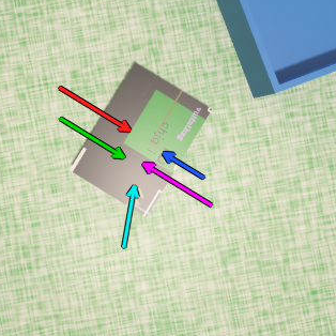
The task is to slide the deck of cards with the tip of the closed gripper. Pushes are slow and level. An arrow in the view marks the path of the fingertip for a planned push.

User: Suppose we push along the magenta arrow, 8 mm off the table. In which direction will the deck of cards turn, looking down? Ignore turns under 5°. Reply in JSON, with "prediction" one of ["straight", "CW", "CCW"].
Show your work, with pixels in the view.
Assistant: The push goes from (210, 204) to (144, 164).
In the view, it goes mostly left.
The center of mass is at (140, 139).
The push's line passes below the center of mass.
Pushing left, below the center of mass, turns it clockwise.
Answer: {"prediction": "CW"}
